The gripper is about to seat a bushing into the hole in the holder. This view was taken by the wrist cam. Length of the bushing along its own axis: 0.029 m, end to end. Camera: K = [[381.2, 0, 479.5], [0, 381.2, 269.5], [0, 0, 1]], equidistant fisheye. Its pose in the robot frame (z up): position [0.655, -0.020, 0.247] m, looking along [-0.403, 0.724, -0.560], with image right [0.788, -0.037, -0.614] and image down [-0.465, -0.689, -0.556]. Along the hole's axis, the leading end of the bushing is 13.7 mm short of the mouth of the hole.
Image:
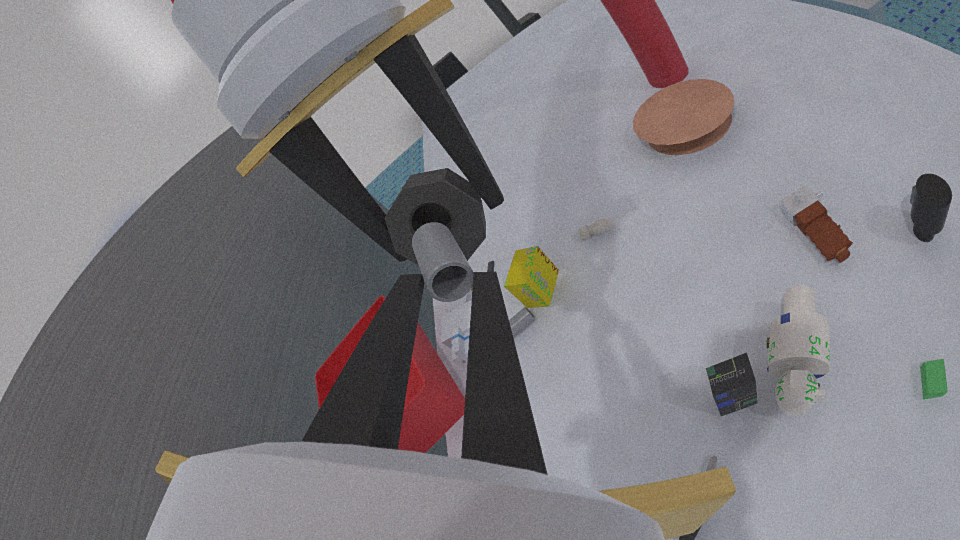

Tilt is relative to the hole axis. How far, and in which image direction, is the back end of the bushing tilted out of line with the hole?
18° to the right

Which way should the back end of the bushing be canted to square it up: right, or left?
It should be canted left.

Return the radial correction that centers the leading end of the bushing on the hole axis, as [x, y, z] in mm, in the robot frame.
[-1.2, 0.2, 1.7]

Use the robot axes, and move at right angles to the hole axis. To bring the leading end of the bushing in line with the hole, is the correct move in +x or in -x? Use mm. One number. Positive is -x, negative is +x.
1.2

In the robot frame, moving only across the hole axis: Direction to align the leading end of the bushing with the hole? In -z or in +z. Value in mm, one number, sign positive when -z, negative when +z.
-1.7

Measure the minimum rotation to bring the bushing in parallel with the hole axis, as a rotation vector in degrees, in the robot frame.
[-11, -4, -14]

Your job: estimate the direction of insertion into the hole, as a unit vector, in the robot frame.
[-0.08, 0.98, -0.18]

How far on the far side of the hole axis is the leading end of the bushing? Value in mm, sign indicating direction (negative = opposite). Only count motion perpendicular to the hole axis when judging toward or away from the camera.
0.1

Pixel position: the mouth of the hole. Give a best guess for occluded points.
(431, 223)

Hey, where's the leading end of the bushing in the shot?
(432, 241)

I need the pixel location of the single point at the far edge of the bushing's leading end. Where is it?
(427, 259)

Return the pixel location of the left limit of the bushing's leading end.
(412, 238)

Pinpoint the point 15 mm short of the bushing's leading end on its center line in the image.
(441, 260)

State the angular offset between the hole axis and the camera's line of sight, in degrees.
26

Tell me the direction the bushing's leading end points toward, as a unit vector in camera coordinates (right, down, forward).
[-0.31, -0.51, 0.80]

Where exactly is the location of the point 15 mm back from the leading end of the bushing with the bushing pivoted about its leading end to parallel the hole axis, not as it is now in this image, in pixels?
(426, 261)
